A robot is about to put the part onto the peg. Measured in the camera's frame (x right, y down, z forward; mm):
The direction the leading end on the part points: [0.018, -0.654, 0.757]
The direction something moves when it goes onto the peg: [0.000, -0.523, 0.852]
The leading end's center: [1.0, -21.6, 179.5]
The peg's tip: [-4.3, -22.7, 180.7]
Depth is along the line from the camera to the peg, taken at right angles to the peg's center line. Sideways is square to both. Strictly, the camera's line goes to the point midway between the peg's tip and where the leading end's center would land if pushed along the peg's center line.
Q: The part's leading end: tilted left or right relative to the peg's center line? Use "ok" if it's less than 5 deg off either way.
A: ok

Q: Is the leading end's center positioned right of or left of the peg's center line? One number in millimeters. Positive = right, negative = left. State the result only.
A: 5.2

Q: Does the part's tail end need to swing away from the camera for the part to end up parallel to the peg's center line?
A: no
